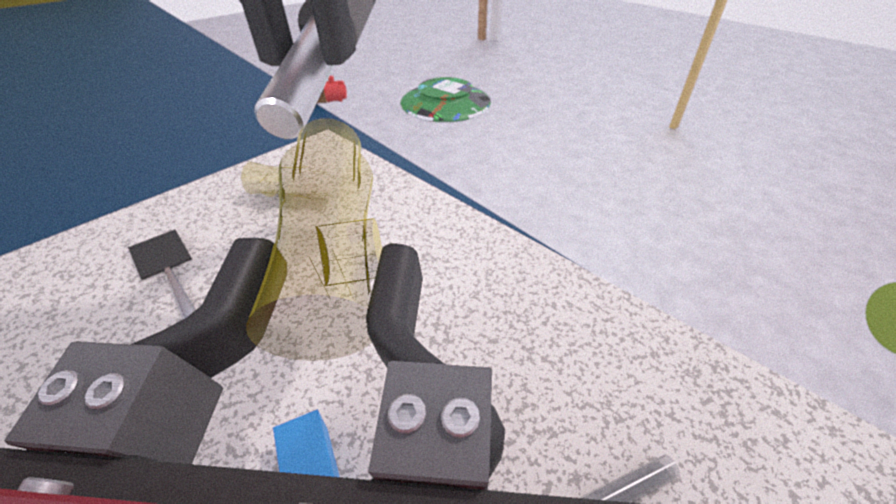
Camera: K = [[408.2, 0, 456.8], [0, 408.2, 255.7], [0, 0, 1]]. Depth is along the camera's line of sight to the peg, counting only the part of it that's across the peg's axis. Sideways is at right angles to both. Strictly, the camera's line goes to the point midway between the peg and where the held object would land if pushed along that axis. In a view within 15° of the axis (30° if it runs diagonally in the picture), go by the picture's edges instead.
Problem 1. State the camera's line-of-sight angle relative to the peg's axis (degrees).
44

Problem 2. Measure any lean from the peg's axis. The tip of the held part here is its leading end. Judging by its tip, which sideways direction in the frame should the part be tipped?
Right

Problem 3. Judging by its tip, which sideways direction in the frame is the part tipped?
Left

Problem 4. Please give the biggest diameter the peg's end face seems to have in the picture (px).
45

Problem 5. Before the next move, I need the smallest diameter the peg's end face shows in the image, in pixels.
29

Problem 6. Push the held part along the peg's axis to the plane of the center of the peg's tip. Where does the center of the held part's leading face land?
(332, 139)

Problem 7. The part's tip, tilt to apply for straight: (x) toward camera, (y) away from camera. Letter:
x

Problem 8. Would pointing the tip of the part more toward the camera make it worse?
No

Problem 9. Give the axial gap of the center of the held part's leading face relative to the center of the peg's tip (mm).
2.6

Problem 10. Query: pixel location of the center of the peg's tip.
(278, 121)

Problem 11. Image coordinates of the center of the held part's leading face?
(329, 145)

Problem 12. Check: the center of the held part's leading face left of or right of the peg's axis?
Right

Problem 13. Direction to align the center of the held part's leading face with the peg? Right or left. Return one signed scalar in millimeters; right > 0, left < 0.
-15.1

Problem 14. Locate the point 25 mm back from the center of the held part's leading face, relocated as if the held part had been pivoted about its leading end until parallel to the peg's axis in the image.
(304, 207)

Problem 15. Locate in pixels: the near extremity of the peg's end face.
(283, 107)

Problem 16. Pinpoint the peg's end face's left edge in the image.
(257, 110)
